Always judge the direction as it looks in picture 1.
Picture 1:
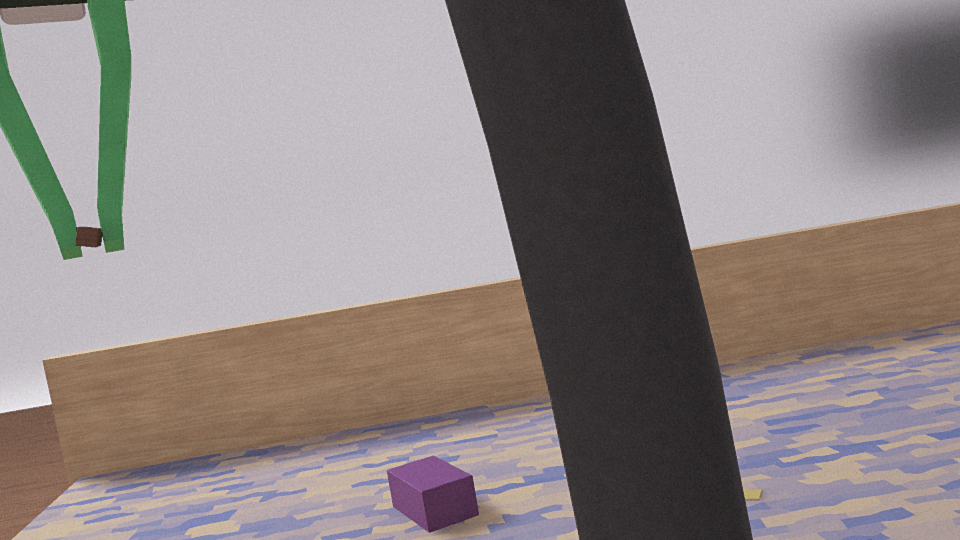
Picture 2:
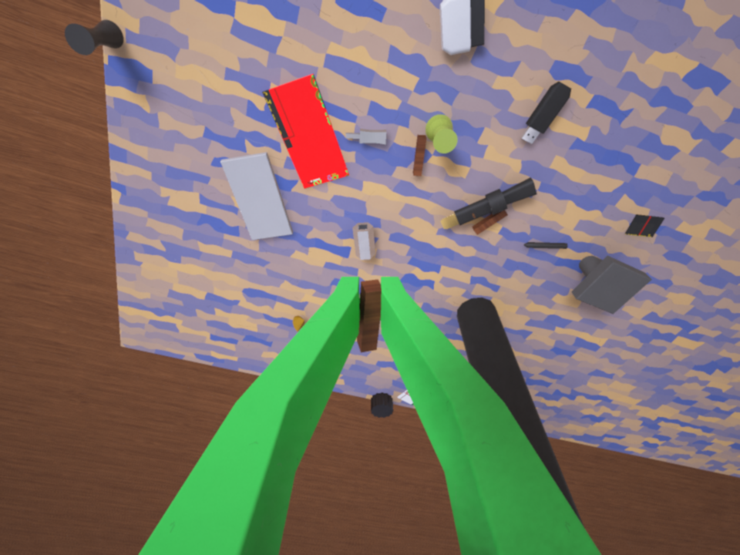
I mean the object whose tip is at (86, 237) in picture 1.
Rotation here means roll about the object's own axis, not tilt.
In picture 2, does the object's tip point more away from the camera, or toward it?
Away

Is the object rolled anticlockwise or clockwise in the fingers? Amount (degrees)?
Clockwise, 16°
